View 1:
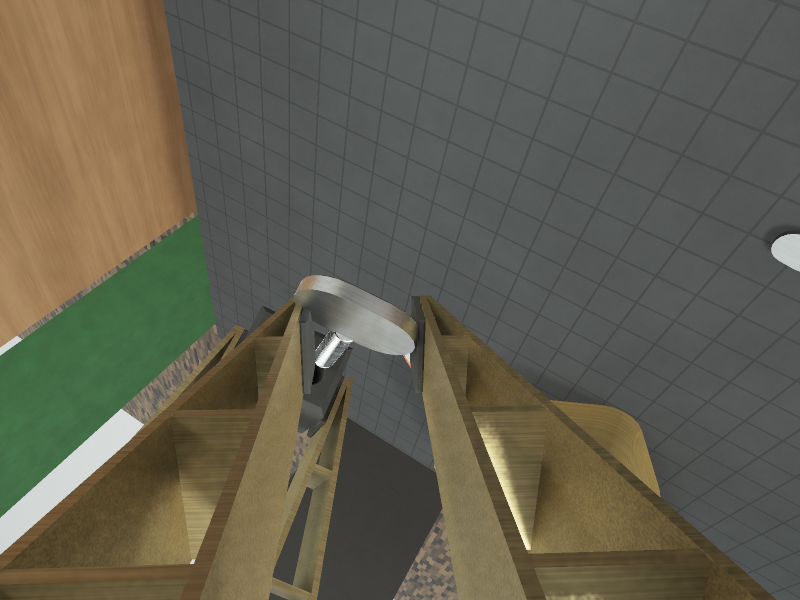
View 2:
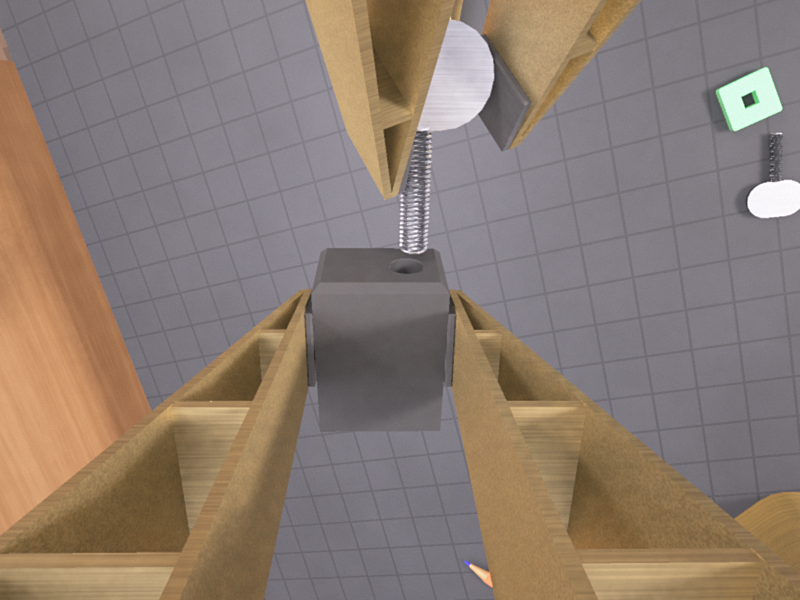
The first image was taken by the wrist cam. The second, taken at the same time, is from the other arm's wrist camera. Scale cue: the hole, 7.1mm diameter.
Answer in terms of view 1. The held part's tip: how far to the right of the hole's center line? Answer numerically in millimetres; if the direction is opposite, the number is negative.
3.0
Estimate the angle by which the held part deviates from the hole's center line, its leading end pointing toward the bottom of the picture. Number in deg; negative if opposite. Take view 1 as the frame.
0
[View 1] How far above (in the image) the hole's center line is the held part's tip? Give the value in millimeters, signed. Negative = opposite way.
3.3
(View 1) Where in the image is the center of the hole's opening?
(310, 370)
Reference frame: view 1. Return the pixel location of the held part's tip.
(324, 357)
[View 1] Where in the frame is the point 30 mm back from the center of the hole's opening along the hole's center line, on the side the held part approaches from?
(335, 339)
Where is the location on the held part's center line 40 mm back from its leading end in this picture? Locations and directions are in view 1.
(364, 307)
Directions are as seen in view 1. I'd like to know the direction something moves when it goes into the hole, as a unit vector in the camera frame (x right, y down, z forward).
[-0.31, 0.33, 0.89]
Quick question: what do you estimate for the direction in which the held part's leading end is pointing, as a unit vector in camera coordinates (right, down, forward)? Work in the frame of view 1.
[-0.31, 0.33, 0.89]
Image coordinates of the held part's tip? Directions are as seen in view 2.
(413, 248)
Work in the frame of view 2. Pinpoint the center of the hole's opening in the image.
(406, 265)
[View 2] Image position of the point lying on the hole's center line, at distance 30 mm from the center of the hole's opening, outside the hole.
(410, 116)
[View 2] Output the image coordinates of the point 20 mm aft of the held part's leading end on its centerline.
(416, 154)
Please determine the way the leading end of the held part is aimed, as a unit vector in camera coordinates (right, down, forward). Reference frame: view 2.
[-0.01, 0.88, 0.48]
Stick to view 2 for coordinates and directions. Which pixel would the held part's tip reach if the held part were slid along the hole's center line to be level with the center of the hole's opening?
(413, 257)
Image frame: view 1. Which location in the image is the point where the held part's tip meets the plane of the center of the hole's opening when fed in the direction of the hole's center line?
(322, 359)
